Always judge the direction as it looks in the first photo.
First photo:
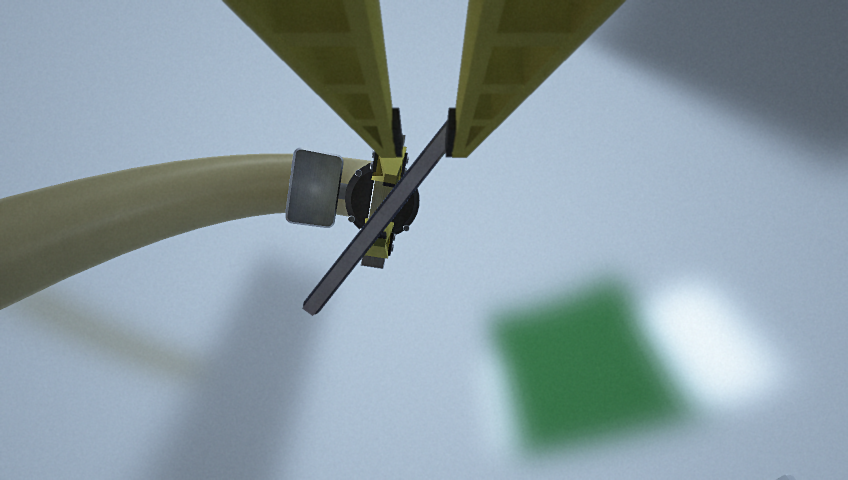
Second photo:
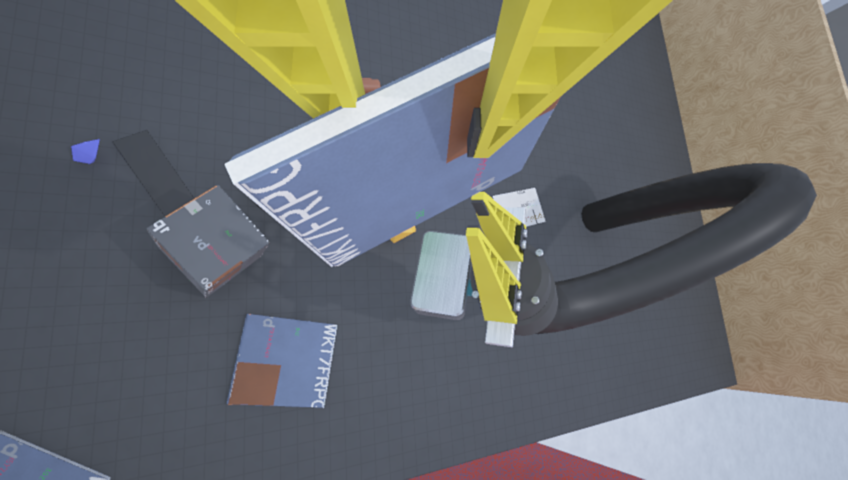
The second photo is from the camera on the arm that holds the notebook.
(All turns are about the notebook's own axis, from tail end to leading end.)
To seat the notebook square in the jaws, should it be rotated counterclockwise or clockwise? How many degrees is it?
Counterclockwise, 29 degrees
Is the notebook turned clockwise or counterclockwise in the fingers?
Clockwise
